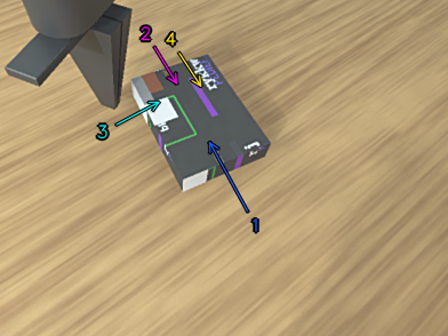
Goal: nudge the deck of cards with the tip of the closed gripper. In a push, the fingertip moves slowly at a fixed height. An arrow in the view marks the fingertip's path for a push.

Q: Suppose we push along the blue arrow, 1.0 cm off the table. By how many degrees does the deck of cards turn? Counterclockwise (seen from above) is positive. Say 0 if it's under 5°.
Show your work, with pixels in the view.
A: The push goes from (247, 211) to (209, 142).
In the view, it goes mostly up.
The center of mass is at (196, 116).
The push's line passes through the center of mass.
Pushing up, through the center of mass, slides it with almost no turn.
Answer: 0
